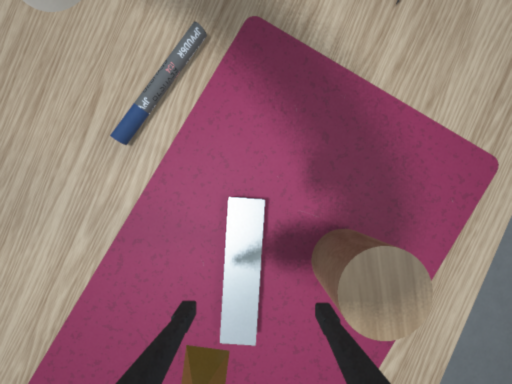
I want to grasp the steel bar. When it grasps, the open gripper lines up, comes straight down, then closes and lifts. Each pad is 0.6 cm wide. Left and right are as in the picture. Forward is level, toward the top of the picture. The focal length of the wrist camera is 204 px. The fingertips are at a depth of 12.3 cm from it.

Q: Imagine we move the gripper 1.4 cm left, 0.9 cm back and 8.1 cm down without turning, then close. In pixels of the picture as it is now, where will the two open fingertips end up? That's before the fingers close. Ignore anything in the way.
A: [207, 271] and [278, 272]

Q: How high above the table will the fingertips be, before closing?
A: 1.2 cm

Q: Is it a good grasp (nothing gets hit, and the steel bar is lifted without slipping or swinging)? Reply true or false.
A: true

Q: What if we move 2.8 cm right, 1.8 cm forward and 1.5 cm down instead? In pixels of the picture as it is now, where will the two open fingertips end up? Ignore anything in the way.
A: [244, 268] and [349, 270]

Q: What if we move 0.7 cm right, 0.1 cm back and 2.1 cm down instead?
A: [214, 292] and [315, 294]

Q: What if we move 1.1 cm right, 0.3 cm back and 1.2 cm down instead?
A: [218, 302] and [326, 304]

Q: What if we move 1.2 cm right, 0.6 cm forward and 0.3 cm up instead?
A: [215, 301] and [336, 303]
